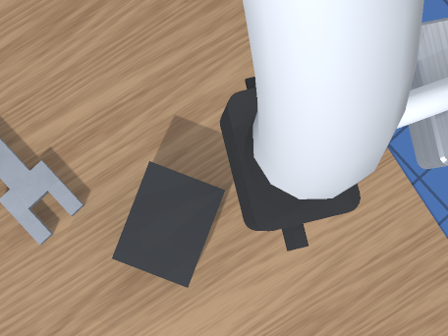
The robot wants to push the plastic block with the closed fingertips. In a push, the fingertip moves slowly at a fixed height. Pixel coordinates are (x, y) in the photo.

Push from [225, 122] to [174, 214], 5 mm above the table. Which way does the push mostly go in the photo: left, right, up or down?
down

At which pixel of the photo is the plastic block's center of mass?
[168, 224]

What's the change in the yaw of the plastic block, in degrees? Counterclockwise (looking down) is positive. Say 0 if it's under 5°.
0
